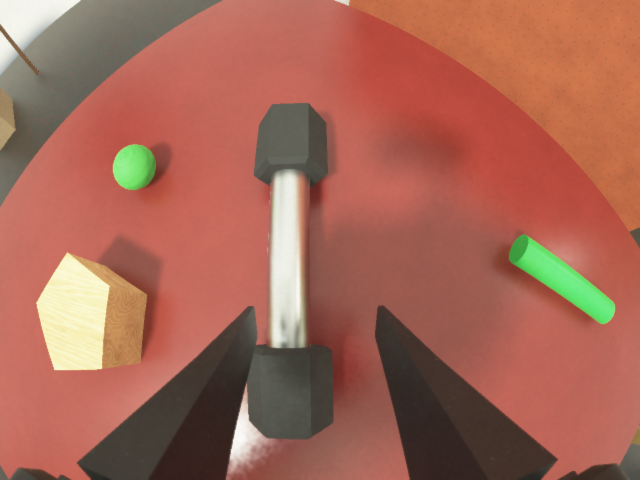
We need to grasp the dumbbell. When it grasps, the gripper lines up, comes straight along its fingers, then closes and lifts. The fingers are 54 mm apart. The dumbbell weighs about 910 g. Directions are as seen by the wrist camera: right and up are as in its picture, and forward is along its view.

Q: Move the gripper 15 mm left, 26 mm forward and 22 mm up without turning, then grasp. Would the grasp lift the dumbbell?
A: No.

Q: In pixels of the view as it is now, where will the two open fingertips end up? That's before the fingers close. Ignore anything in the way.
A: [238, 266] and [339, 267]

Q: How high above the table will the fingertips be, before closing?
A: 30 mm
